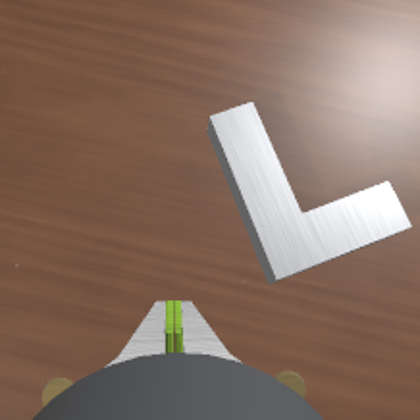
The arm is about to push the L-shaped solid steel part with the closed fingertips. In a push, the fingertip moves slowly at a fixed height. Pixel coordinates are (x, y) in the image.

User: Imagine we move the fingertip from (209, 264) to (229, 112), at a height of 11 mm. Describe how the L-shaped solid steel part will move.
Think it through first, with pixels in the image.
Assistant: In the image, it goes mostly up.
The center of mass is at (291, 203).
The push's line passes left of the center of mass.
Pushing up, left of the center of mass, turns it clockwise.
Answer: It slides, and turns clockwise by about 15° (seen from above).
